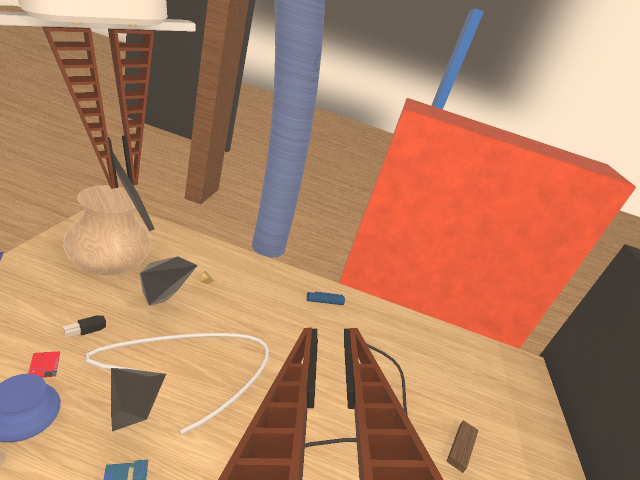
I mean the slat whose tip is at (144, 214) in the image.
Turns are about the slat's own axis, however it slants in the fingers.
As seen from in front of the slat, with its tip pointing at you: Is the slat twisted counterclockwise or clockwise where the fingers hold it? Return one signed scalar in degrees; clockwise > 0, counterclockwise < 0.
-14.6
